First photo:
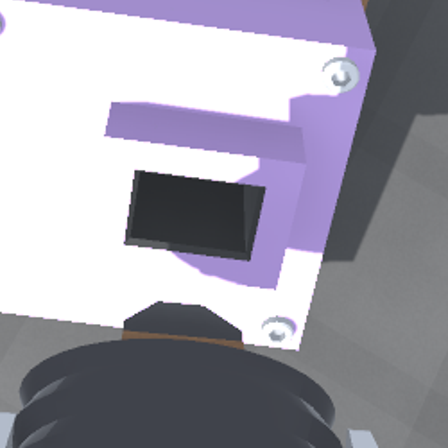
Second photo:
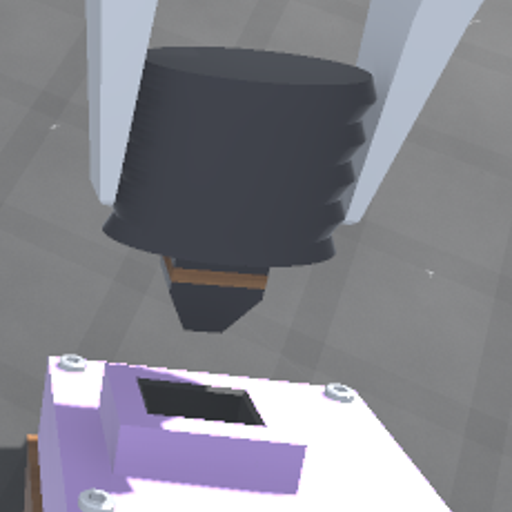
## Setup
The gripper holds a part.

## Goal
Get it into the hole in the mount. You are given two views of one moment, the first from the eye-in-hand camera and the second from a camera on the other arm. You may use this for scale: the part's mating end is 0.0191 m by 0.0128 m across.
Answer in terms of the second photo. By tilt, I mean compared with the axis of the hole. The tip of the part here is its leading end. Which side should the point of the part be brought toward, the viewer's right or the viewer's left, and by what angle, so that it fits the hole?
The viewer's right, 2°

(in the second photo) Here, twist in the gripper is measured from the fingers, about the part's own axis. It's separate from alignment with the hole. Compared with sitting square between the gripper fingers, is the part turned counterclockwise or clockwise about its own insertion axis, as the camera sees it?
Clockwise

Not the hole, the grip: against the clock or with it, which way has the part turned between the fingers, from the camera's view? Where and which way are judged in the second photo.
with

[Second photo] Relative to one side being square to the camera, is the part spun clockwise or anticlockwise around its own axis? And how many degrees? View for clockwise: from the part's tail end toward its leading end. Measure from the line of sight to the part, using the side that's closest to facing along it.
17° anticlockwise

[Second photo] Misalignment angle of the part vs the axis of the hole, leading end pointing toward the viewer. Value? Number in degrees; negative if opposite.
-11

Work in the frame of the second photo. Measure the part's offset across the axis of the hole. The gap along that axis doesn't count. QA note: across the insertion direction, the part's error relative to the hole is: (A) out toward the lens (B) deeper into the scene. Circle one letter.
B
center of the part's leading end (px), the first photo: (179, 316)
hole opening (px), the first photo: (193, 216)
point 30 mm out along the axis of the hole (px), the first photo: (187, 353)
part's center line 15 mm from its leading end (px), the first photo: (178, 377)
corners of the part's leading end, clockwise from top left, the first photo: (157, 301), (203, 305), (200, 332), (154, 328)
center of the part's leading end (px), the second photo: (200, 325)
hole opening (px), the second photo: (198, 401)
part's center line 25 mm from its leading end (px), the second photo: (222, 221)
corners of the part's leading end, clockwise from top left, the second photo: (179, 316), (216, 319), (221, 333), (183, 330)
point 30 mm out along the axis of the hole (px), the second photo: (222, 263)
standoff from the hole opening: 12.5 mm
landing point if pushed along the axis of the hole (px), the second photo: (191, 378)
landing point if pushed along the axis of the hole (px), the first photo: (182, 263)
